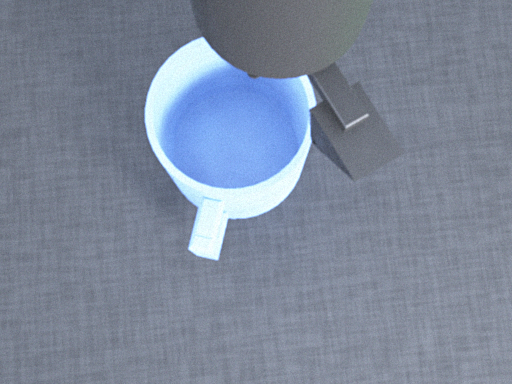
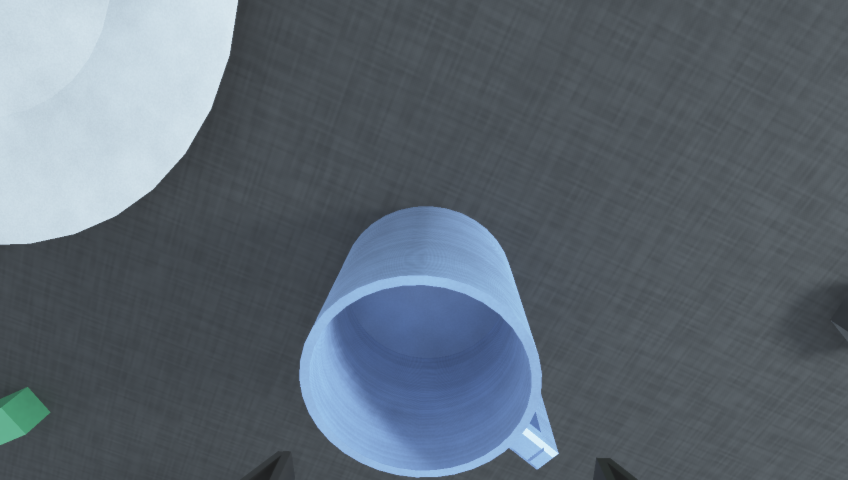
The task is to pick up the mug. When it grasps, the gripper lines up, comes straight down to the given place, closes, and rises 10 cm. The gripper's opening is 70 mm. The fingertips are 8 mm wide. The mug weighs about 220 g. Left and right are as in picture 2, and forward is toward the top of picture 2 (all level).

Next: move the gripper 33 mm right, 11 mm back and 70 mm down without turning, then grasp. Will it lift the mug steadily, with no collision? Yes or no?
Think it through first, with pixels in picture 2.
Open fingertips: (435, 344) and (623, 347)
Their height above the table: 64 mm
Way in: clear.
The fingers overlap it by 14 mm from their tips.
Width at the pads: 4 mm
Once gripped, the pads press on it head-on.
Weight: about 220 g
Center of mass: (433, 327), 38 mm horizontally from the middle of where it's gripped
The pads can hold that.
Answer: Yes

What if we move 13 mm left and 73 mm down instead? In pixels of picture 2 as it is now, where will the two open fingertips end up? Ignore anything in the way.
(315, 312) and (501, 313)
